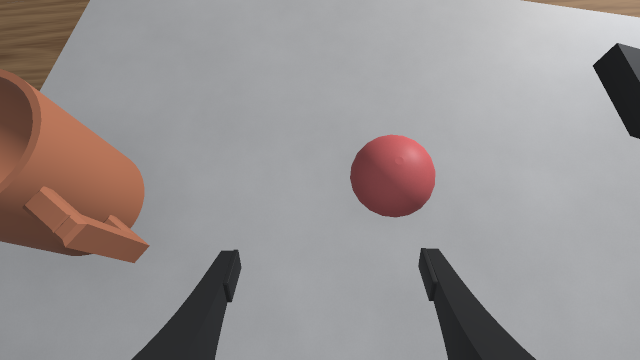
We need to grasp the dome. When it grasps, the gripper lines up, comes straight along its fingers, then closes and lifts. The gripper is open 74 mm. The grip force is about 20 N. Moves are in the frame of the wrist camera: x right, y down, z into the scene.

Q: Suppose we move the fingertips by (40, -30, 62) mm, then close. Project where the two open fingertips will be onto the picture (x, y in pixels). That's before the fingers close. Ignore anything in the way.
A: (332, 184) and (458, 182)

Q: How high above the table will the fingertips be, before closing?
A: 19 mm

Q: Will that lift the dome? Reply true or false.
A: false
